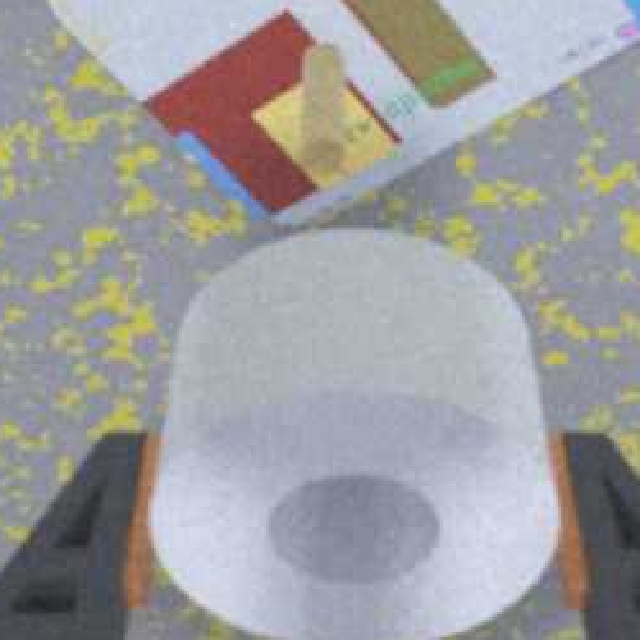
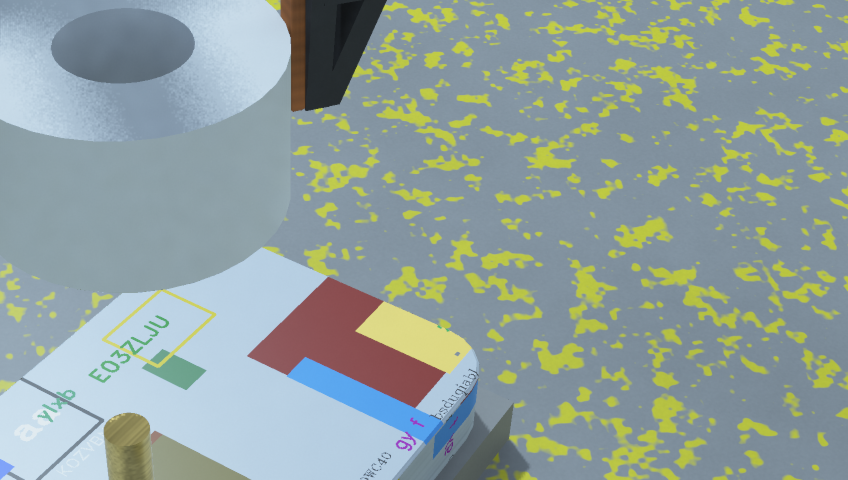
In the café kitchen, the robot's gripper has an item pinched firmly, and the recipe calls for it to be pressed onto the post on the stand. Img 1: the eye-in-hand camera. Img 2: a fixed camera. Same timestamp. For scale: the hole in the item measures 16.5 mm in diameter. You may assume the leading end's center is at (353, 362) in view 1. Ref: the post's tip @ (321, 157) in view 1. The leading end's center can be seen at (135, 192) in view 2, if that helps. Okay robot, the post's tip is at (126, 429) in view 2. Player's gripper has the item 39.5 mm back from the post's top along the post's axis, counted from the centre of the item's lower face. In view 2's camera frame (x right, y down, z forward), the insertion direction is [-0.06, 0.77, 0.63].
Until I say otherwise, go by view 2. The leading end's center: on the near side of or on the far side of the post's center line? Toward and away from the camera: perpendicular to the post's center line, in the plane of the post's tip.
far side
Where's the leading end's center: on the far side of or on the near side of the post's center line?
far side
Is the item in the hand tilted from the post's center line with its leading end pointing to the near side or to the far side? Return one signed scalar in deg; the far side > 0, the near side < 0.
0
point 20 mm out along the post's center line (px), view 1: (318, 255)
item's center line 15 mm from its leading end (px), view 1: (353, 474)
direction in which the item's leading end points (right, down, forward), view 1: [0.01, -0.55, 0.84]
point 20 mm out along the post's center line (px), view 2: (116, 323)
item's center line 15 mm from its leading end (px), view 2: (127, 92)
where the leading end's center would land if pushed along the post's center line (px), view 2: (152, 413)
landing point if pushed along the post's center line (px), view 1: (352, 147)
